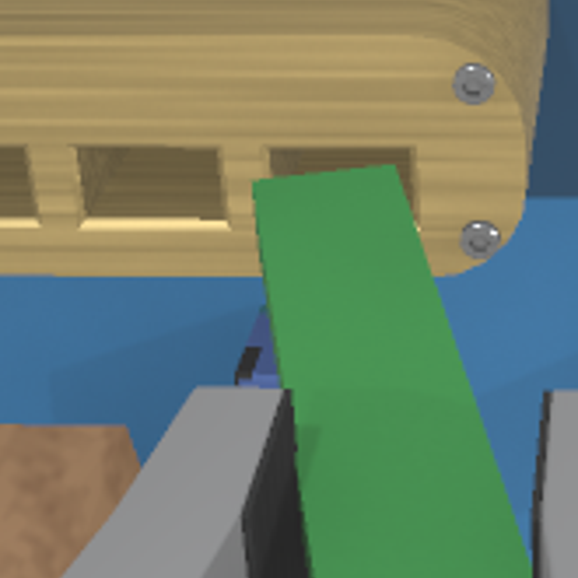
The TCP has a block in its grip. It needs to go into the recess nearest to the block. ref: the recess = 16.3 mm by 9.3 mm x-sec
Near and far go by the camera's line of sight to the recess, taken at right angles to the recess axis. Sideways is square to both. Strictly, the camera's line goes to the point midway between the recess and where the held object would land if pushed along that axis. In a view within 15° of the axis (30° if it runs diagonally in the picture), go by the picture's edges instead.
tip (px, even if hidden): (325, 202)
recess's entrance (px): (341, 188)
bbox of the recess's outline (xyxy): [267, 151, 413, 224]
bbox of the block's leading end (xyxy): [260, 169, 389, 236]
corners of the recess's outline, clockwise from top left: (267, 151), (409, 152), (413, 224), (274, 223)
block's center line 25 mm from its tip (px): (353, 318)
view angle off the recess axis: 29°
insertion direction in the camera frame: [0.02, -0.42, 0.91]
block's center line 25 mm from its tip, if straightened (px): (280, 325)
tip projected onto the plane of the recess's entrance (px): (345, 147)
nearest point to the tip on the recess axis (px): (320, 245)
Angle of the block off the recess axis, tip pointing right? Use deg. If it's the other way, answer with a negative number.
-14
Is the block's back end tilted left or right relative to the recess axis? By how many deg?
14° right
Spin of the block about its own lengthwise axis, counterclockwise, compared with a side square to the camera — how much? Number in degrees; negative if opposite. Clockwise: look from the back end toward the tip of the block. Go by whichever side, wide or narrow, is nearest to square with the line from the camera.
-8
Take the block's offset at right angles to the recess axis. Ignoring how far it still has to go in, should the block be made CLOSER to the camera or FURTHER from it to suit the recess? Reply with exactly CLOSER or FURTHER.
FURTHER
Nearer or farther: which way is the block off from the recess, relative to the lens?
Nearer
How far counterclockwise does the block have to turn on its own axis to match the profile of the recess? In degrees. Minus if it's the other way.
0
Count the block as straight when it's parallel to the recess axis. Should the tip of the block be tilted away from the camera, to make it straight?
No
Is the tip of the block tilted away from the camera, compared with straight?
Yes
